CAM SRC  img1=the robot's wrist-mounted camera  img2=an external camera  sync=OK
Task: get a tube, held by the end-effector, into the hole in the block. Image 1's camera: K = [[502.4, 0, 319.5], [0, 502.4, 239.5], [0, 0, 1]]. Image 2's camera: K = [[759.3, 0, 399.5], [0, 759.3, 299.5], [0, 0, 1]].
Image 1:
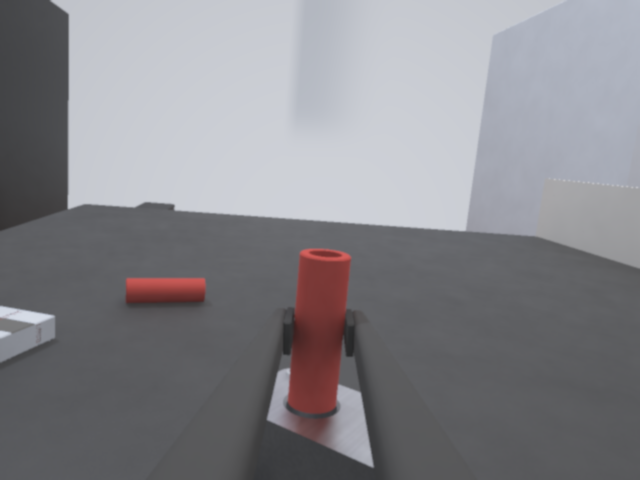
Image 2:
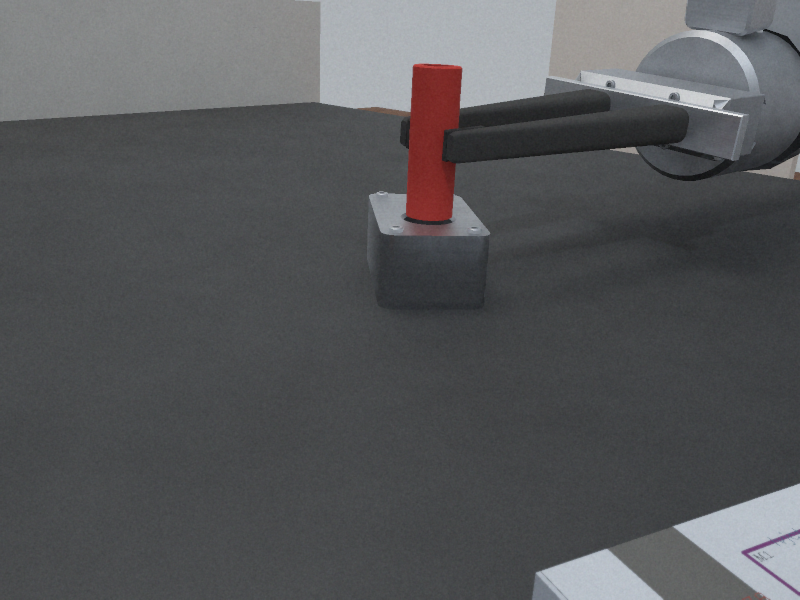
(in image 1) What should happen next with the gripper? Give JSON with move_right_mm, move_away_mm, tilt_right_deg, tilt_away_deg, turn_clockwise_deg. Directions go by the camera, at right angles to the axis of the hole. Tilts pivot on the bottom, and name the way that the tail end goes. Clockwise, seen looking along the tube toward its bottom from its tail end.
{"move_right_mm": 0.0, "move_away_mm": 0.2, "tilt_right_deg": 0, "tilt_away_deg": 0, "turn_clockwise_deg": 0}
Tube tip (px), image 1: (312, 401)
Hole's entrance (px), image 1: (311, 403)
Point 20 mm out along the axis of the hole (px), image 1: (316, 350)
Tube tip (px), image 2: (428, 214)
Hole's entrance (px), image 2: (428, 217)
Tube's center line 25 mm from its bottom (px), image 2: (432, 147)
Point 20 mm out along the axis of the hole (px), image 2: (431, 164)
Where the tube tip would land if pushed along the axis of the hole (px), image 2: (428, 217)
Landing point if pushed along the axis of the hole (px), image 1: (311, 403)

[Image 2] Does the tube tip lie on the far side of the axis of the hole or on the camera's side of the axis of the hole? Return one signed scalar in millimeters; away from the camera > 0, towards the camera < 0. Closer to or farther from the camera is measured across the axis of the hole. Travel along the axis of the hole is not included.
0.1
